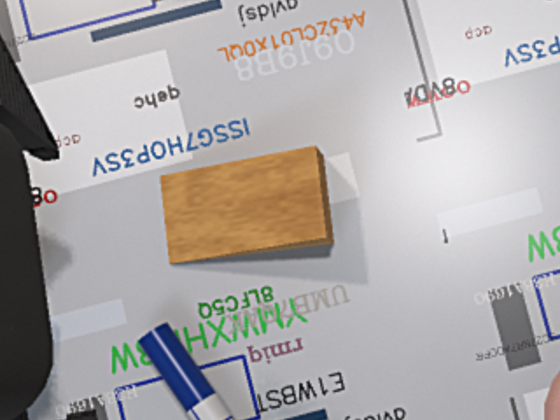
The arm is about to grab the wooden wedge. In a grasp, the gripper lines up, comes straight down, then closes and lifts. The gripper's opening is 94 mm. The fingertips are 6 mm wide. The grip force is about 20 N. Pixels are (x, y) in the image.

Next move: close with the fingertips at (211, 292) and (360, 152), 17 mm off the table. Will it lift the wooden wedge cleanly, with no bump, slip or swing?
No
